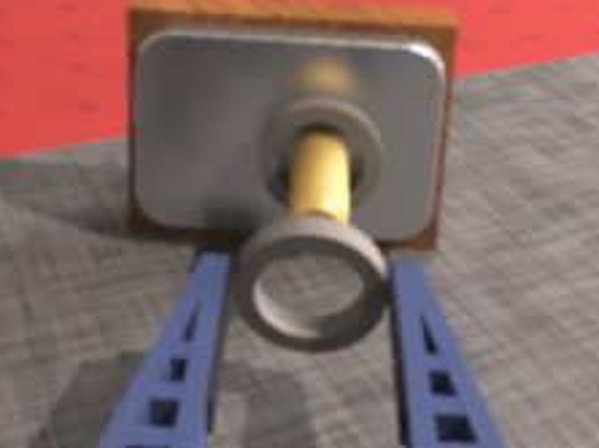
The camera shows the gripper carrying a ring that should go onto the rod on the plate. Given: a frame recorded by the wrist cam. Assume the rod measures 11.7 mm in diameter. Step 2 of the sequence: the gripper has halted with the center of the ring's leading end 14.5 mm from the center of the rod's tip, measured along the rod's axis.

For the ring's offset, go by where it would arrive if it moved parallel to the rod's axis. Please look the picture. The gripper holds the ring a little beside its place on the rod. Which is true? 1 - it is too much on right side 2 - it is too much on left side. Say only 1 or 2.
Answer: 2
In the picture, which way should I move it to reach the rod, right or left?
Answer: right
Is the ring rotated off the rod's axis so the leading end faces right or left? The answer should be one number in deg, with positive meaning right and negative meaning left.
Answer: 0.7
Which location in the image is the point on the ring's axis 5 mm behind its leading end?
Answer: (310, 295)
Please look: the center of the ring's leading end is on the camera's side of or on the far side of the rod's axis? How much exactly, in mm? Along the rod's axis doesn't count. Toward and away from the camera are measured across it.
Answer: Far side, 0.3 mm
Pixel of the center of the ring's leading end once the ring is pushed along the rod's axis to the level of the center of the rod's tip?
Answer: (312, 229)
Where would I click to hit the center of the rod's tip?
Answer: (318, 228)
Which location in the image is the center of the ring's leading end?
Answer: (311, 275)
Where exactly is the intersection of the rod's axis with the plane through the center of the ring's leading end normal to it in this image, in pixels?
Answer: (317, 273)
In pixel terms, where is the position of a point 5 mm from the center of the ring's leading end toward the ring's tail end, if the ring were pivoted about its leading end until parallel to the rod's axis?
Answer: (310, 292)
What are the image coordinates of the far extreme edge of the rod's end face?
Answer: (317, 247)
